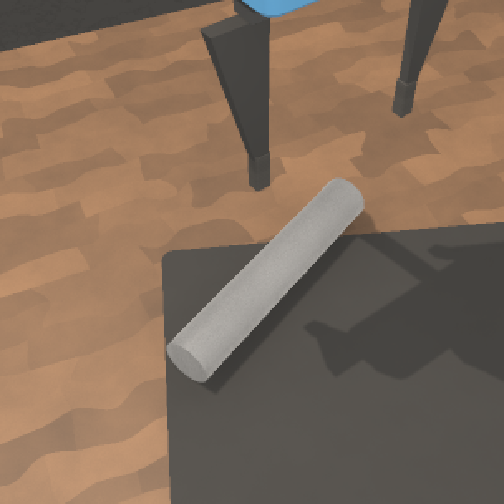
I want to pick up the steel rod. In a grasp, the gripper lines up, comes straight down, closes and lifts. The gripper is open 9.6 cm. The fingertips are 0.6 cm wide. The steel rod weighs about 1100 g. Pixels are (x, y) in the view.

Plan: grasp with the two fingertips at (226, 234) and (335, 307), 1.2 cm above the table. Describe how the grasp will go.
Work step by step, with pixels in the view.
Way in: clear.
The fingers overlap it by 2.0 cm from their tips.
Width at the pads: 3.1 cm
Once gripped, the pads press on it about 5° from head-on.
Weight: about 1100 g
Center of mass: (273, 272), 0.6 cm horizontally from the middle of where it's gripped
The pads can hold that.
Answer: It's held firmly, and lifts cleanly.
